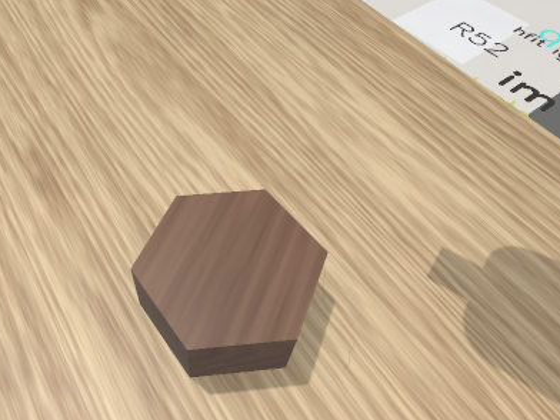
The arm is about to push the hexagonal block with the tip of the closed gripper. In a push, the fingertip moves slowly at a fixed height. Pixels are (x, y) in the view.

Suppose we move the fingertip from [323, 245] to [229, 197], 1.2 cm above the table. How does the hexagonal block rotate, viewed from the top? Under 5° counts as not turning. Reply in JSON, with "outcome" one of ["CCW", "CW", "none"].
{"outcome": "CCW"}
